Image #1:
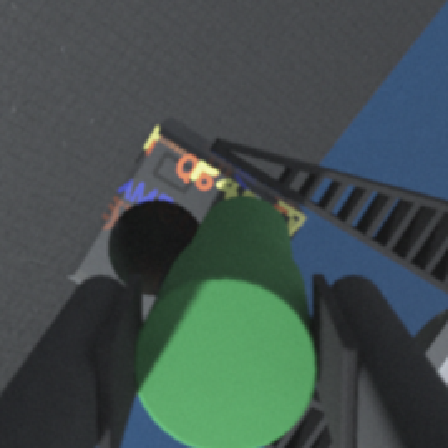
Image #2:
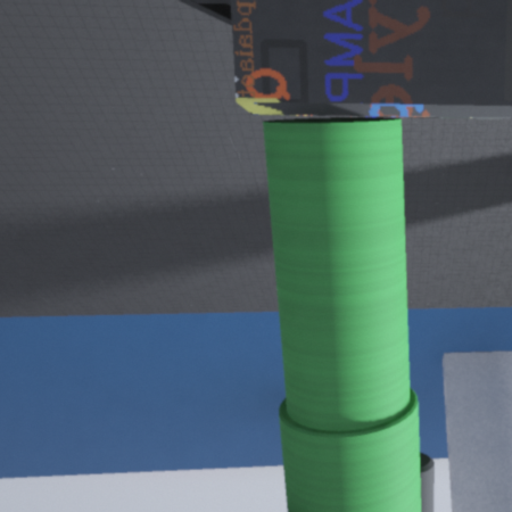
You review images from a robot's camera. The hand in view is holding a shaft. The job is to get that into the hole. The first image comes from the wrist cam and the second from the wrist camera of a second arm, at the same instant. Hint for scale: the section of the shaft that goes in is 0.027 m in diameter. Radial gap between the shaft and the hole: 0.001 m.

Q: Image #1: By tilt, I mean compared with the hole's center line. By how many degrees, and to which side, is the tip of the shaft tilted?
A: 3° to the right
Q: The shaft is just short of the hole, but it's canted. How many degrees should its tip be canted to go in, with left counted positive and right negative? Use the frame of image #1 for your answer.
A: +3°
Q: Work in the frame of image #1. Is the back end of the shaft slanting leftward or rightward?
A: It slants leftward.
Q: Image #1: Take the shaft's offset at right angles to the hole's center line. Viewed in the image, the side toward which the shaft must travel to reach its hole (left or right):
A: Left
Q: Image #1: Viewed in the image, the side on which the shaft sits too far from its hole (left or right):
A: Right
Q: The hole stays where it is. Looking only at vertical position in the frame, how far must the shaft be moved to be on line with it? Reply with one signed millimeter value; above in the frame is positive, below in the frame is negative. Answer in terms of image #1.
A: -2 mm
